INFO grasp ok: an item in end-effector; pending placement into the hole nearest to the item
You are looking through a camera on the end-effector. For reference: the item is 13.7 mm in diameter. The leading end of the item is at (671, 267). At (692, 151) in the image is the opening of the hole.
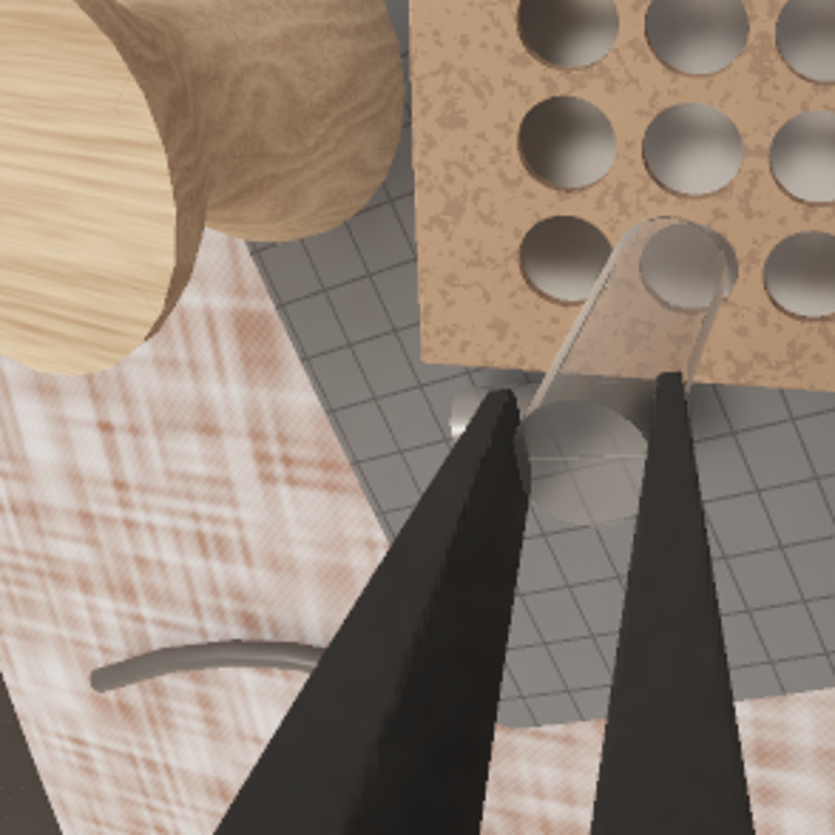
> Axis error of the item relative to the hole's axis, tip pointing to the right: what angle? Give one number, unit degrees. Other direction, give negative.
4

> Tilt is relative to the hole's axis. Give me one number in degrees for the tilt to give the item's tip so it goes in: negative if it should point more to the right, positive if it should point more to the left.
+4°
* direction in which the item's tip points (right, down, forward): [0.16, -0.46, 0.87]
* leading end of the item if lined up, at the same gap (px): (659, 253)

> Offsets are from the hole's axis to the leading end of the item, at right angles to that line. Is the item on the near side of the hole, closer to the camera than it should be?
No

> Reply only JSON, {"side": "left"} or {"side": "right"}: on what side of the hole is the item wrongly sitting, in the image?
{"side": "right"}

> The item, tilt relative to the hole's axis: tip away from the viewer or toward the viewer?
toward
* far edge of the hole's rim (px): (678, 197)
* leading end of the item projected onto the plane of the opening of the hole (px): (702, 163)
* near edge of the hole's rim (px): (706, 104)
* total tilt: 6 degrees
